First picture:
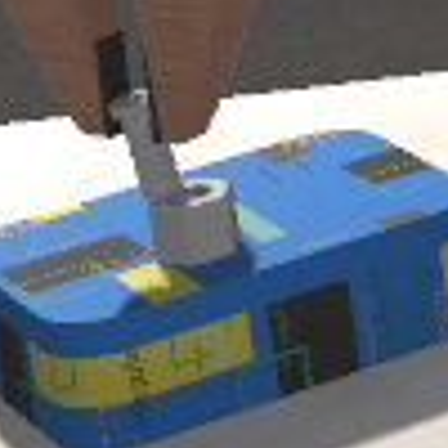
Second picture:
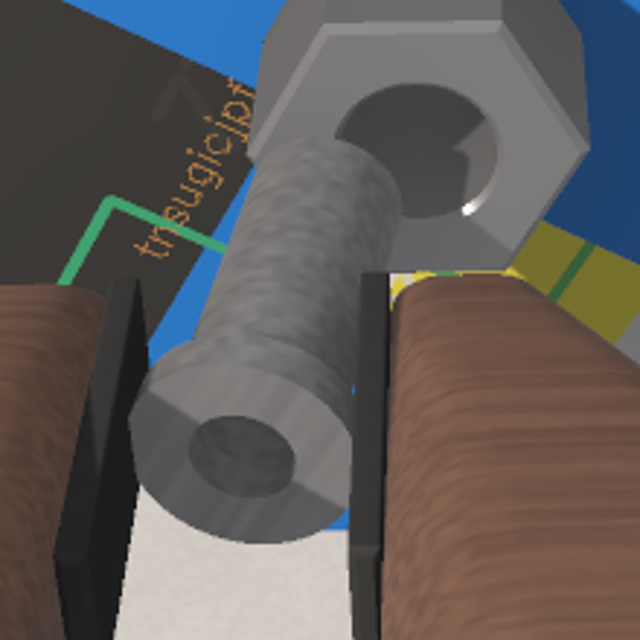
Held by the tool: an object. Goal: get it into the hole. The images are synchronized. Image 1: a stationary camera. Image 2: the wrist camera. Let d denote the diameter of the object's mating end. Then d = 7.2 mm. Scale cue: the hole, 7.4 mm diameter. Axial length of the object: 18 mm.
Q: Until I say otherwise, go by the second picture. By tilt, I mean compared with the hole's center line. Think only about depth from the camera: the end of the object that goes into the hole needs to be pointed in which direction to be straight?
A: Away from the camera
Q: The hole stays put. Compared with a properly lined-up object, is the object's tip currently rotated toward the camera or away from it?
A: The tip is rotated 2° toward the camera.
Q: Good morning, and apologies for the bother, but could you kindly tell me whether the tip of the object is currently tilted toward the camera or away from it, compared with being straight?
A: Toward
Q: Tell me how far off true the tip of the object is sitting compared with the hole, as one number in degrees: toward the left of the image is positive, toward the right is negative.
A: -8°
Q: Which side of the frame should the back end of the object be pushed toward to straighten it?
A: Right
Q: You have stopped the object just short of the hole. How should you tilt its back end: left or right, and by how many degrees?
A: Right, 8°
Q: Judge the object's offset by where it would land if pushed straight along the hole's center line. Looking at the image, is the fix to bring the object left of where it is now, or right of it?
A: The fix is to bring it right.
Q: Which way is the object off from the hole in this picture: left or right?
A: left
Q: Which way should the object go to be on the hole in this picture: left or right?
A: right
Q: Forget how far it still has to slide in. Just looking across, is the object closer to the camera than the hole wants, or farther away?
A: farther away
